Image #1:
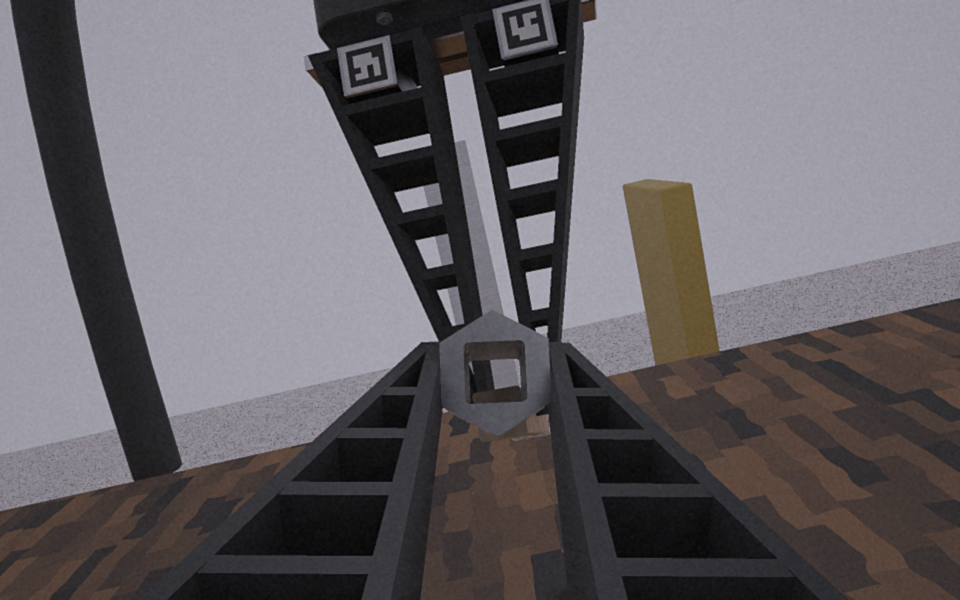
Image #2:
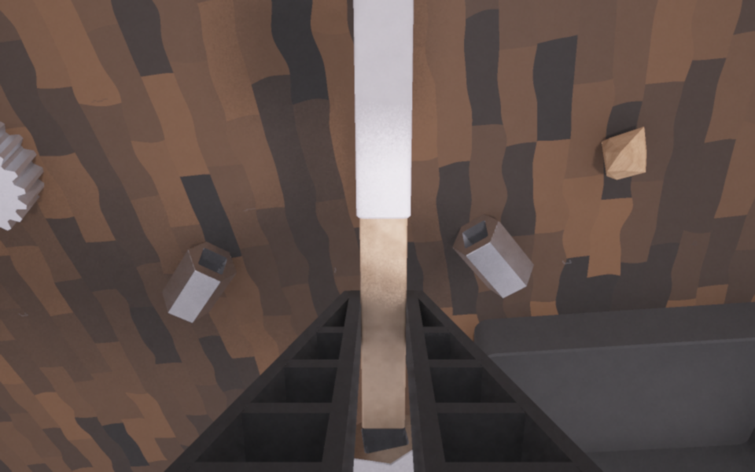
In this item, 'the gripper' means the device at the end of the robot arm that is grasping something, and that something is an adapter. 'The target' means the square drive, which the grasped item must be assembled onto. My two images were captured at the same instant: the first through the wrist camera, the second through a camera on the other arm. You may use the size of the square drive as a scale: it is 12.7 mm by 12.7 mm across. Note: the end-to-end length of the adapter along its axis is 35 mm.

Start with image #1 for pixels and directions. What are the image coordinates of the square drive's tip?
(499, 413)
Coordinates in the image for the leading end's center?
(495, 385)
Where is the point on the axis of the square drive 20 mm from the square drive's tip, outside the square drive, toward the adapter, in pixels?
(487, 411)
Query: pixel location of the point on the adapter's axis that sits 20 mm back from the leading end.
(495, 378)
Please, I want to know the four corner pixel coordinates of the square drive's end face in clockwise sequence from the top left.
(472, 393), (519, 384), (528, 433), (480, 442)
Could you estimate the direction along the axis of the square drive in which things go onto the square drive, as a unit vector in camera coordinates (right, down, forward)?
[0.16, 0.15, 0.97]
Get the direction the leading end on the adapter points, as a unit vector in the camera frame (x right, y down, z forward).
[0.01, 0.18, 0.98]
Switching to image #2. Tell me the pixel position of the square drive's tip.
(383, 416)
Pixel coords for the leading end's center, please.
(384, 436)
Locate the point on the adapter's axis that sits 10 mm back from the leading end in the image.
(389, 464)
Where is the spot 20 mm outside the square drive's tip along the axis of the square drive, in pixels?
(383, 470)
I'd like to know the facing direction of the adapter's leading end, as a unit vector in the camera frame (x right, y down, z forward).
[-0.16, -0.94, -0.30]
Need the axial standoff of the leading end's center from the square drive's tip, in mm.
2.0
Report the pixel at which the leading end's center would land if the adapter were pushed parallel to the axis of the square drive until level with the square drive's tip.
(384, 430)
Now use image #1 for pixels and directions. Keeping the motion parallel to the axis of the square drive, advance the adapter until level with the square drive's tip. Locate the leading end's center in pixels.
(496, 385)
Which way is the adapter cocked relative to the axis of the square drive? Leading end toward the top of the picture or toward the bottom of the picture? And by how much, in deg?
1.4 degrees down
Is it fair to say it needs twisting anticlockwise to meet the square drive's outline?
Yes
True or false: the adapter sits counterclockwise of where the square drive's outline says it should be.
False.
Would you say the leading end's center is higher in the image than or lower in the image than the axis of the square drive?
higher
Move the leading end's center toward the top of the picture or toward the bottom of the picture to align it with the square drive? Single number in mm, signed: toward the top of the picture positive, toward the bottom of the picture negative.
-7.2
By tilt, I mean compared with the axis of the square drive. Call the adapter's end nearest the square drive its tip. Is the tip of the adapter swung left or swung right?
It's swung left.
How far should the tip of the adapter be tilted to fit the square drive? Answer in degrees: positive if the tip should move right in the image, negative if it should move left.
+8.9°
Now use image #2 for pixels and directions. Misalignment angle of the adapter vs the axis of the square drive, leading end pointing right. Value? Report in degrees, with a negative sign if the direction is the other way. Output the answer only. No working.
-9.0
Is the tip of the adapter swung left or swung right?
It's swung left.
